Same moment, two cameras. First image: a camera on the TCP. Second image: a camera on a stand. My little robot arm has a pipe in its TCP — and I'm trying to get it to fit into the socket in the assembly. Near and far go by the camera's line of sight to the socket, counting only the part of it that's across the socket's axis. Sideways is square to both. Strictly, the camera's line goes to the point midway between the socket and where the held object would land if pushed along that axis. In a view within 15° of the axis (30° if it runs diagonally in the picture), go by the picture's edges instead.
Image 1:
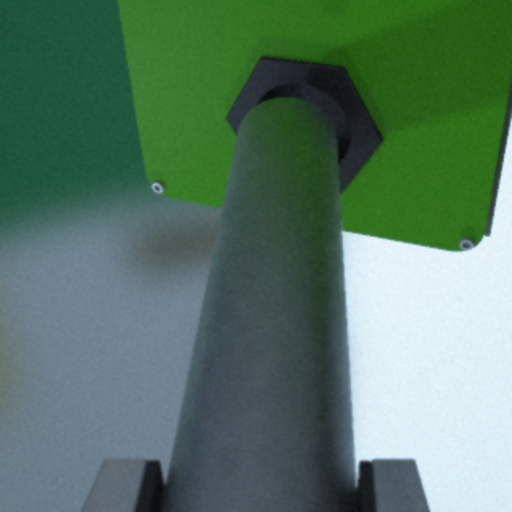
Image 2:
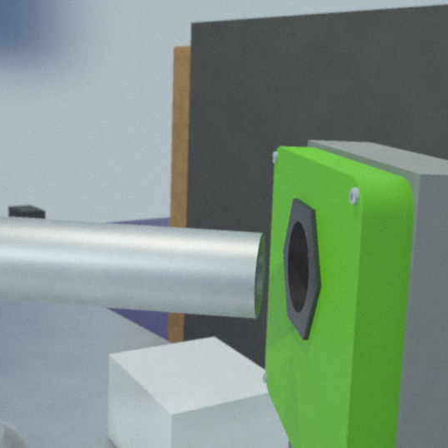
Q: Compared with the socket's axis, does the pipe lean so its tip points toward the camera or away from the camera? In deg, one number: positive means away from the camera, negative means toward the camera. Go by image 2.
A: -17

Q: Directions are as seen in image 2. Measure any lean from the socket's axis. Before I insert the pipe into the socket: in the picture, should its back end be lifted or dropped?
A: Dropped

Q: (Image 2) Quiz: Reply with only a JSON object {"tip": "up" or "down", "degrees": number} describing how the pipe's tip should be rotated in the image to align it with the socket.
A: {"tip": "up", "degrees": 4}
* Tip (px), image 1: (286, 142)
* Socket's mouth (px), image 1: (301, 130)
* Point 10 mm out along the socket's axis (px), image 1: (291, 144)
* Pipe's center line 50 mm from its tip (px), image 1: (279, 240)
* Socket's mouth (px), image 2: (297, 266)
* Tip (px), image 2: (260, 275)
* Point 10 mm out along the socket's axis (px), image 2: (272, 266)
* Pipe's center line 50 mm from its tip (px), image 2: (131, 266)
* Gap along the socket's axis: 14.6 mm
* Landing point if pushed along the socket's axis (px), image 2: (297, 275)
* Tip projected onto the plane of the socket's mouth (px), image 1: (300, 121)
